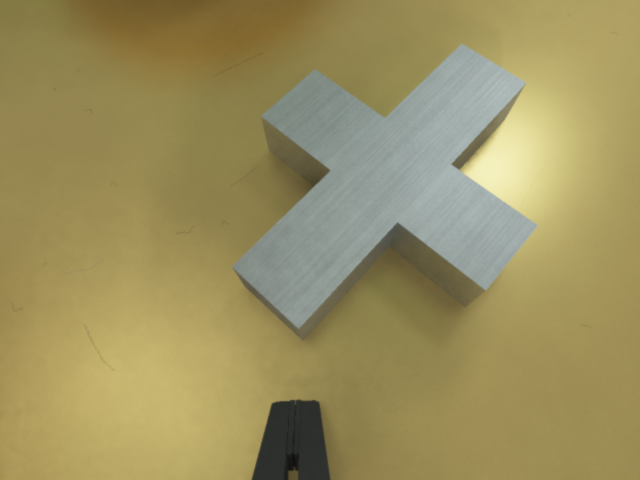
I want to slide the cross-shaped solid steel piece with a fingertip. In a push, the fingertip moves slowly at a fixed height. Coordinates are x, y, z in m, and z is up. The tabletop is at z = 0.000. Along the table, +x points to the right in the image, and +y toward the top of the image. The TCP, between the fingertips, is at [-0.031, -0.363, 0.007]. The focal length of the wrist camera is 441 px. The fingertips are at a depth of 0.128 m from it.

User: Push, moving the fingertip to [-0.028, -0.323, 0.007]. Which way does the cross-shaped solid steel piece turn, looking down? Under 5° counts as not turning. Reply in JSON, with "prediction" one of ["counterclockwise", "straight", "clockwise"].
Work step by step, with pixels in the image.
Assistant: The push goes from [296, 407] to [309, 275].
In the image, it goes mostly up.
The center of mass is at [387, 183]. Projected to the push's height, it's at [385, 188].
The push's line passes left of the center of mass.
Pushing up, left of the center of mass, turns it clockwise.
Answer: {"prediction": "clockwise"}

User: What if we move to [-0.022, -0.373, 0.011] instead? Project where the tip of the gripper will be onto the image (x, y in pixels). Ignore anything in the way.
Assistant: [327, 446]

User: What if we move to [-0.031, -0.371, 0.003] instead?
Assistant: [297, 435]

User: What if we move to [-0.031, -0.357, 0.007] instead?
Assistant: [296, 386]
